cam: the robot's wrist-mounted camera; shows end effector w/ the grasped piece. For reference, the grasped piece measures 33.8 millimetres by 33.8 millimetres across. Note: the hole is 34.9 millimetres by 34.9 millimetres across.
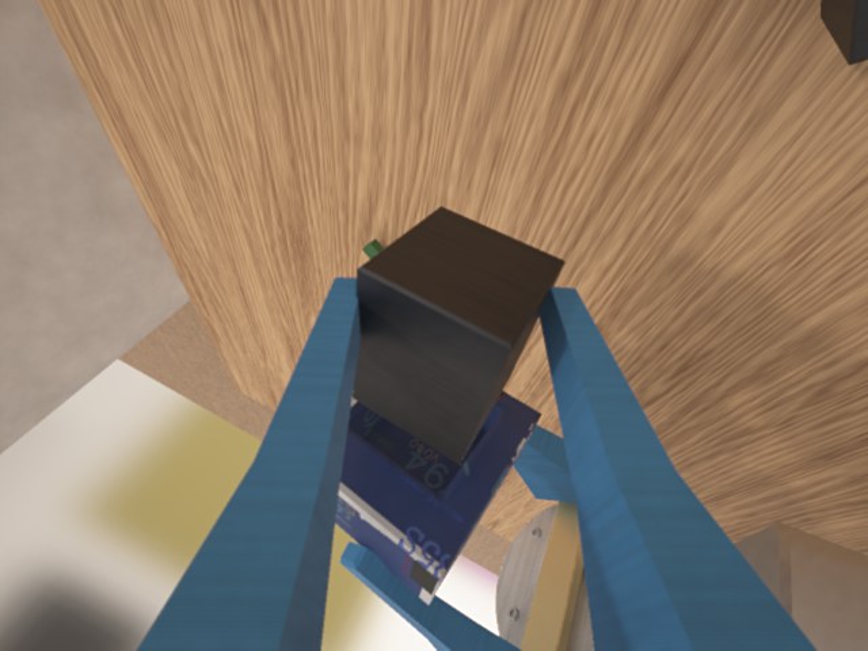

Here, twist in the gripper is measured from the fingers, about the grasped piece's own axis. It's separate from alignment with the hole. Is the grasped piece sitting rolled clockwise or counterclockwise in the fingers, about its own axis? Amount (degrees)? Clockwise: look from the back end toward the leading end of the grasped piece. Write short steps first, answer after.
Across its leading end, its midline runs from [389, 362] to [484, 417]
Square in the fingers, that would run from [379, 384] to [489, 393]
So it's rolled about 30° clockwise
So: 30 degrees clockwise
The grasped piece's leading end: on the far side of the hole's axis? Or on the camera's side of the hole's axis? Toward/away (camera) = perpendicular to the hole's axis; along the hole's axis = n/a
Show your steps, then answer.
Leading end at [435, 389], hole at [426, 414]
Gap along the axis ≈ 10.8 mm
Pushed straight in, it lands at [431, 410]
Its miss has a component of 5.2 px away from the camera
Scale that way ≈ 2.72 px/mm
Offset = 5.2 / 2.72 = 1.9 mm
So: far side
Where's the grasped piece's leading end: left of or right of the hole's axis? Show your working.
Leading end at [435, 389], hole at [426, 414]
Gap along the axis ≈ 10.8 mm
Pushed straight in, it lands at [431, 410]
Its miss has a component of 3.5 px right
Scale that way ≈ 3.23 px/mm
Offset = 3.5 / 3.23 = 1.1 mm
So: right
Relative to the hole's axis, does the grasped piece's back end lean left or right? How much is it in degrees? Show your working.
Leading end at [435, 389]
30 mm back along its center line: [455, 316]
If it were straight, that would be at [450, 313]
The difference has a component of 5.1 px right
At about 4.14 px/mm, that's 5.1 / 4.14 = 1.2 mm
Its back end leans asin(1.2 / 30) = 2° that way, so its leading end points left
So: 2 degrees right
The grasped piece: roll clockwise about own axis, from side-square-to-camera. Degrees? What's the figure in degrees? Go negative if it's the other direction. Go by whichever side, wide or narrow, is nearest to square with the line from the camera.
17
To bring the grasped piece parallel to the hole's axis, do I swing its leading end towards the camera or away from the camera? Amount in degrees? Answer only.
1 degree towards
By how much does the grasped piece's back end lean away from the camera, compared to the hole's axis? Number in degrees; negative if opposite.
-1
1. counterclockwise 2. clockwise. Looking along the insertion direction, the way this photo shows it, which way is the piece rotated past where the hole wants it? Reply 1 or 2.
1
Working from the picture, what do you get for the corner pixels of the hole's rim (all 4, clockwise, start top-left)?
[344, 421], [415, 354], [502, 408], [441, 493]
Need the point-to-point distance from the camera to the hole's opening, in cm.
12.8 cm
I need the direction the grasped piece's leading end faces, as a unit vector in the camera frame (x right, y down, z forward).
[-0.16, 0.69, 0.70]
